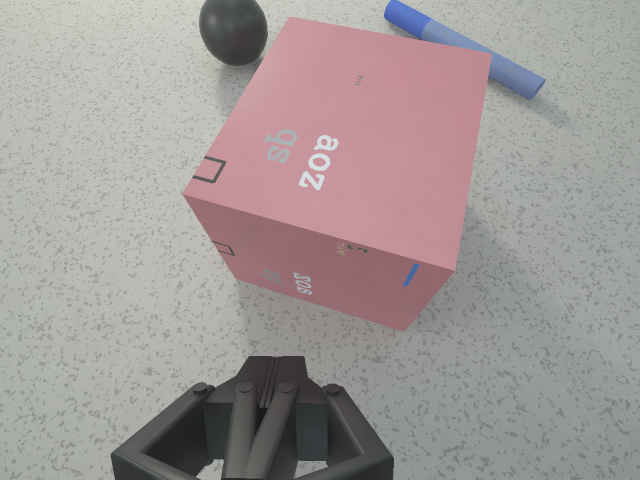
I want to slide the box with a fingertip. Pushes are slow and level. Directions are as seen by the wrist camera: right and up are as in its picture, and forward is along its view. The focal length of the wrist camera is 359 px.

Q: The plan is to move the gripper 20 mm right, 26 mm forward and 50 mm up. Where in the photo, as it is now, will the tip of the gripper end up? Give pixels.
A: (327, 252)

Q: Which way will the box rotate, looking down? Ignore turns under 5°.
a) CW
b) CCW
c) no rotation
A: c

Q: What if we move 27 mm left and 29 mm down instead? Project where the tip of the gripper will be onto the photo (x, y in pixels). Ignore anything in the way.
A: (210, 454)

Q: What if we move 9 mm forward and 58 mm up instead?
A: (279, 235)

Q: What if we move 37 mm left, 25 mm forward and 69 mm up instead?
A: (203, 211)
